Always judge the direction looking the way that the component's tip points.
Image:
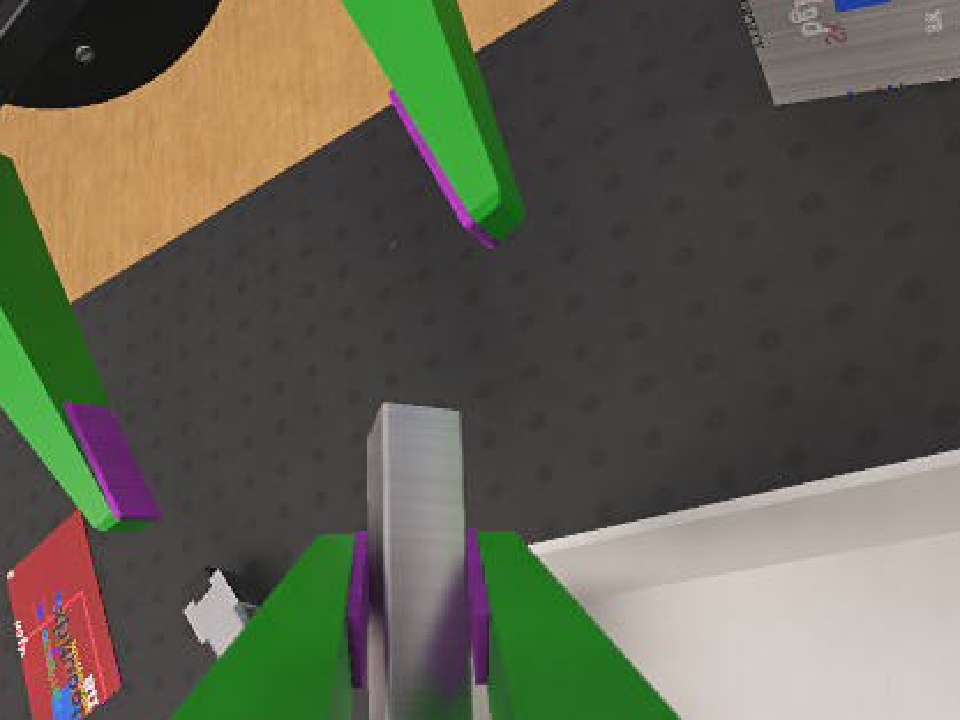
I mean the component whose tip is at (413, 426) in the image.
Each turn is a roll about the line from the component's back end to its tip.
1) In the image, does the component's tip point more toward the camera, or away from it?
Away
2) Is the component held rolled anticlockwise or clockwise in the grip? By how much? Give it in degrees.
15 degrees clockwise
